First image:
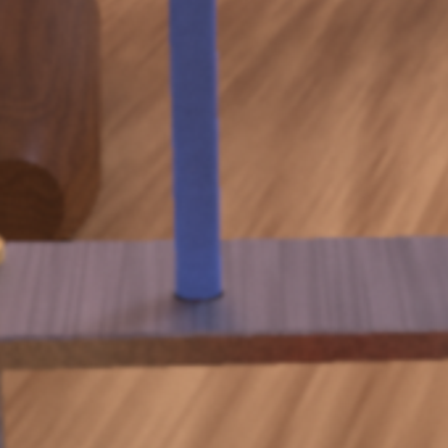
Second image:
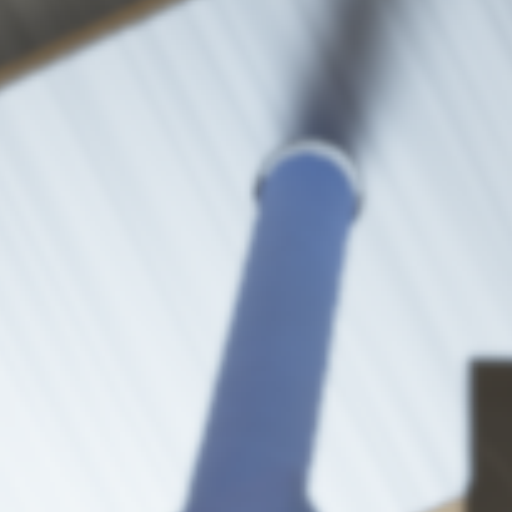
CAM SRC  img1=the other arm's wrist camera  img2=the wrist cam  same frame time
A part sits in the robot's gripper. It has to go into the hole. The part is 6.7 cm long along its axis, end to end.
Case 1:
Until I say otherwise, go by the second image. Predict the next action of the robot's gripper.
It's lined up and straight, so guide it straight in.
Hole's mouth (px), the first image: (198, 293)
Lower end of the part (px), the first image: (198, 291)
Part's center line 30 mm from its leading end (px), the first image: (192, 7)
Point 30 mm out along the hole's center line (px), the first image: (190, 8)
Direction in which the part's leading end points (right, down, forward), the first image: [-0.04, 0.94, 0.35]
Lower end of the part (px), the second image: (308, 197)
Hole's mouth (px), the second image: (308, 194)
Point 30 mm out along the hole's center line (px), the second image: (263, 437)
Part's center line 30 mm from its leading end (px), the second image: (258, 442)
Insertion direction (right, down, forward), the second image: [0.04, -0.21, 0.98]
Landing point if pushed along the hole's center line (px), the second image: (308, 196)
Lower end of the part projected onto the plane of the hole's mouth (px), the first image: (198, 292)
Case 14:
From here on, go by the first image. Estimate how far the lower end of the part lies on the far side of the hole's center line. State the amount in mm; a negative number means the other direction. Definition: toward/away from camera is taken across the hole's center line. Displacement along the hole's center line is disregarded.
0
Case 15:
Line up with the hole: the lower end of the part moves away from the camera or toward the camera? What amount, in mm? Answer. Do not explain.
0 mm
